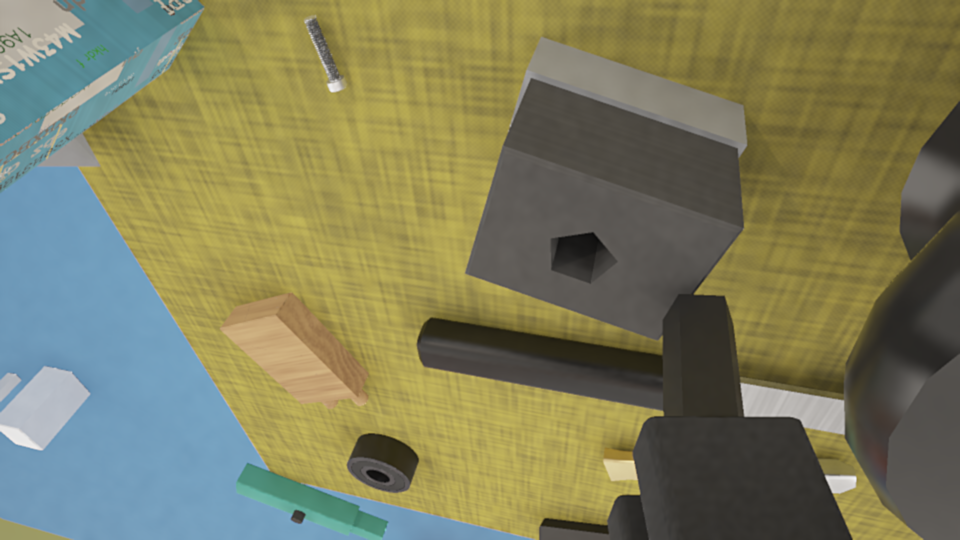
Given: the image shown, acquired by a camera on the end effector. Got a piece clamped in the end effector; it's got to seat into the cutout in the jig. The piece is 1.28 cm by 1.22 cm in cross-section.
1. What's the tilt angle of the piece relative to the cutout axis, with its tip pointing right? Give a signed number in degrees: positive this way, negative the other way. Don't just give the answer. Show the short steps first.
Tip at (698, 311)
20 mm back along its center line: (704, 400)
If it were straight, that would be at (698, 399)
The difference has a component of 6.2 px right
At about 6.41 px/mm, that's 6.2 / 6.41 = 1.0 mm
Its rear end leans asin(1.0 / 20) = 3° that way, so its tip points left
So: -3
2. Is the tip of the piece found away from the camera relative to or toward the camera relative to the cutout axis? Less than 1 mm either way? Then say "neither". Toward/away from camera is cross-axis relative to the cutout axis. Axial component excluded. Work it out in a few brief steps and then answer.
Tip at (698, 311), cutout at (580, 257)
Gap along the axis ≈ 2.0 mm
Pushed straight in, it lands at (698, 303)
Its miss has a component of 34.7 px away from the camera
Scale that way ≈ 3.73 px/mm
Offset = 34.7 / 3.73 = 9.3 mm
So: Away
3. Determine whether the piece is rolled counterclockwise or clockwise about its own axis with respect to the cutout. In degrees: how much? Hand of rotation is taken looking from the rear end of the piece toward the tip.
15 degrees clockwise
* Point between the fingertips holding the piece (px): (691, 475)
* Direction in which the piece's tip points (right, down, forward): [0.21, -0.70, 0.69]
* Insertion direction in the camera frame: [0.25, -0.69, 0.68]
